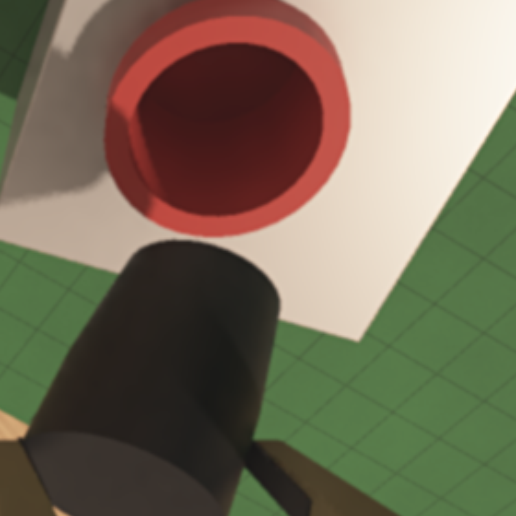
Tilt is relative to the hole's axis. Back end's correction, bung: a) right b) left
a

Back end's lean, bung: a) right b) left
b

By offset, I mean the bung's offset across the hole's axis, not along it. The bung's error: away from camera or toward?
Away from the camera.

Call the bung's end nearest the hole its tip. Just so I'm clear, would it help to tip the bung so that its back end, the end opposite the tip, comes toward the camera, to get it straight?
Yes

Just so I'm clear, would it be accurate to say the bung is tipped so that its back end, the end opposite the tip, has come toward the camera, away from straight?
No

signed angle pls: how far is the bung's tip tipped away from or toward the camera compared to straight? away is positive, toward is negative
-20.3°

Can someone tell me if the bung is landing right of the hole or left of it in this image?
It's landing left of it.

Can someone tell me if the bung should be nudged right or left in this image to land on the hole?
It should be nudged right.
